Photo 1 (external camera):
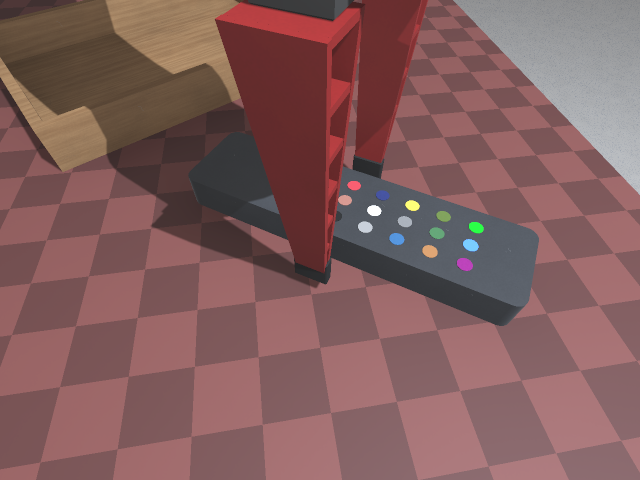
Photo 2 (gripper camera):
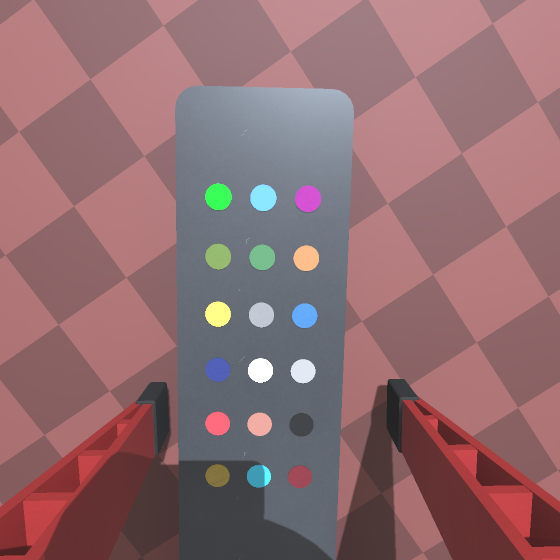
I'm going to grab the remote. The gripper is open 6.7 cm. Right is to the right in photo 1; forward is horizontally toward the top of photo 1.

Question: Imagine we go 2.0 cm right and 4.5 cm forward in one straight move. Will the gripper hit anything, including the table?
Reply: Yes
